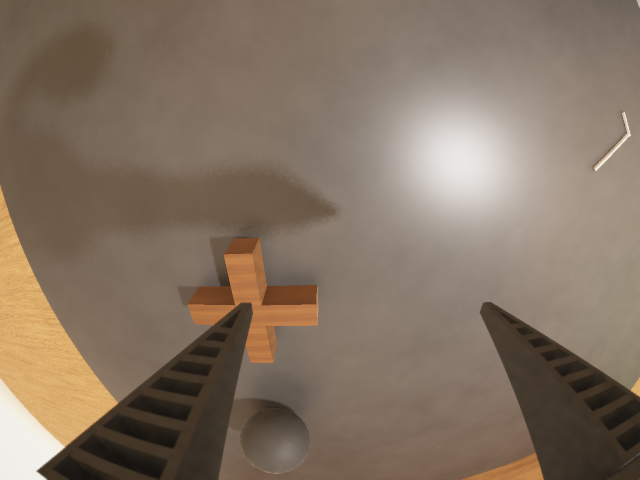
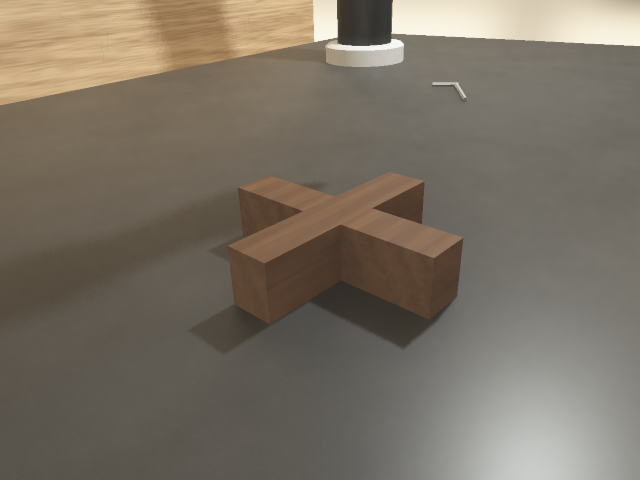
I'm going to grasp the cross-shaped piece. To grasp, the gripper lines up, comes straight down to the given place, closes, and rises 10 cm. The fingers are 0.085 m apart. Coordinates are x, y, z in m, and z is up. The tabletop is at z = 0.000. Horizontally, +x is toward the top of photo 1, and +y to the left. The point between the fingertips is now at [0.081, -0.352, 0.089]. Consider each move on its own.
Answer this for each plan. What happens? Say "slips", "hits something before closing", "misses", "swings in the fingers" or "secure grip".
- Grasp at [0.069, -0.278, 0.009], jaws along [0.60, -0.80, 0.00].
slips
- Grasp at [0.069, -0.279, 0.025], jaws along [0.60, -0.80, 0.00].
misses
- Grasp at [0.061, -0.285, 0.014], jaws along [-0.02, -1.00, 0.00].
secure grip
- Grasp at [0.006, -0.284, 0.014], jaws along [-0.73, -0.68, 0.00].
secure grip
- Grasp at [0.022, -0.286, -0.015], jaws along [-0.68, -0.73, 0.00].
hits something before closing
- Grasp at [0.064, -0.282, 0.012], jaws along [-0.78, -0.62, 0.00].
hits something before closing
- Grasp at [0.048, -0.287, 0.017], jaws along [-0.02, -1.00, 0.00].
secure grip
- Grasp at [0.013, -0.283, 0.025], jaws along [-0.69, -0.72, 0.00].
misses
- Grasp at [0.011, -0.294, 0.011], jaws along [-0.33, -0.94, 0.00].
hits something before closing
